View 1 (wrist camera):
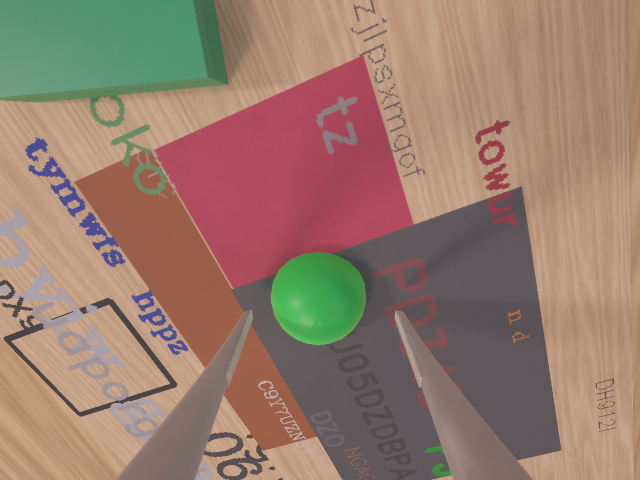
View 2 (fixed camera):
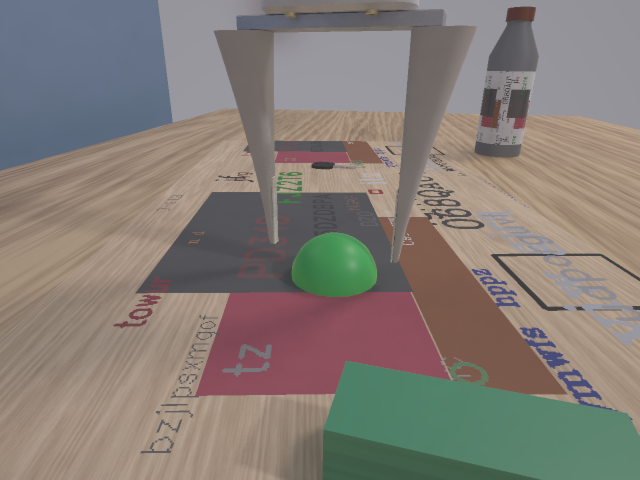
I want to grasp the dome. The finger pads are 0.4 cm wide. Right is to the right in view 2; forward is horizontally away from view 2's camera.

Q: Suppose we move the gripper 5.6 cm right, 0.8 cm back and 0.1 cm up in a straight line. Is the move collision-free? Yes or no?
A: No
